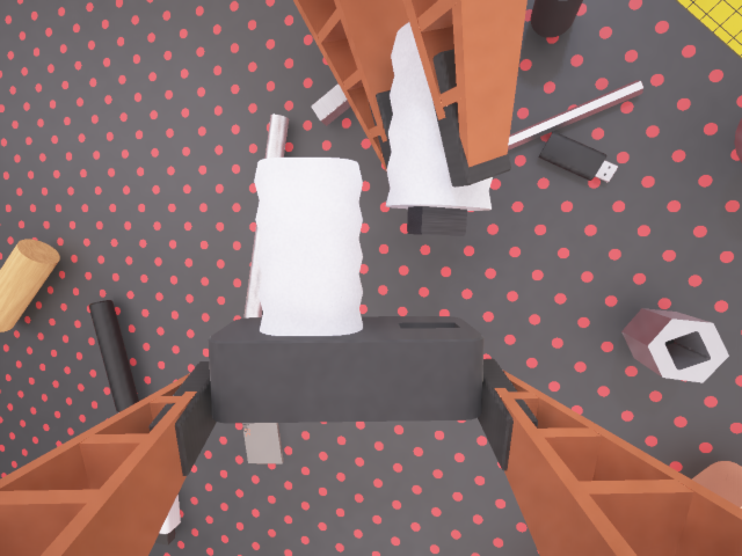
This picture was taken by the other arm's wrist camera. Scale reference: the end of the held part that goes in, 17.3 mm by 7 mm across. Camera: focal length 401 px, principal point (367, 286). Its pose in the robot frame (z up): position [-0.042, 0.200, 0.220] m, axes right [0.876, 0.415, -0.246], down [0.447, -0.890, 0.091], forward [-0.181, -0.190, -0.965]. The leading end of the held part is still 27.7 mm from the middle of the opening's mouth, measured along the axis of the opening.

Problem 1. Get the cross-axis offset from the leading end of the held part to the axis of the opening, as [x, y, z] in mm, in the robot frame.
[-1.5, -0.8, 2.2]
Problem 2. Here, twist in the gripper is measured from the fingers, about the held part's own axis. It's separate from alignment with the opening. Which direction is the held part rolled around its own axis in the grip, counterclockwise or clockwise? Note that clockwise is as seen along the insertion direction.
Counterclockwise
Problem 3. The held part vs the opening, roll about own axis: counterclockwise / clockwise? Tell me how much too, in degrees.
29.3° counterclockwise
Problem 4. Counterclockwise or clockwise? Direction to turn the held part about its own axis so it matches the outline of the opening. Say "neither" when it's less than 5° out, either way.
Clockwise
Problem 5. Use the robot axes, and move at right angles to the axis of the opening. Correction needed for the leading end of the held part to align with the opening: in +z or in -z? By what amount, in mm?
2.2 mm +z
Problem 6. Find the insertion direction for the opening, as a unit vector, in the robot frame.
[0.42, -0.91, -0.03]
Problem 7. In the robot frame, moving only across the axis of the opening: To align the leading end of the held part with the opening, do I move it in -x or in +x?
-x
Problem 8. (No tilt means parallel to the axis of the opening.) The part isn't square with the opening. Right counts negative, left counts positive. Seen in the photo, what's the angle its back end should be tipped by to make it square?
2.1°
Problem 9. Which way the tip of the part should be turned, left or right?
It should be turned to the right.
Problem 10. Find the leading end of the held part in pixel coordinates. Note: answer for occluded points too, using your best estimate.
(436, 234)
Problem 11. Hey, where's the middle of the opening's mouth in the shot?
(428, 325)
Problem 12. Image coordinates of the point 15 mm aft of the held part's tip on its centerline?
(439, 184)
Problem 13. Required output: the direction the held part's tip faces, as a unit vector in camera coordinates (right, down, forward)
[-0.03, 0.99, 0.14]
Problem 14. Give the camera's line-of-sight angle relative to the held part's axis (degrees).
89.8
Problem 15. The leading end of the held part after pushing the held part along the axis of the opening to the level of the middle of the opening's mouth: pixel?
(434, 324)
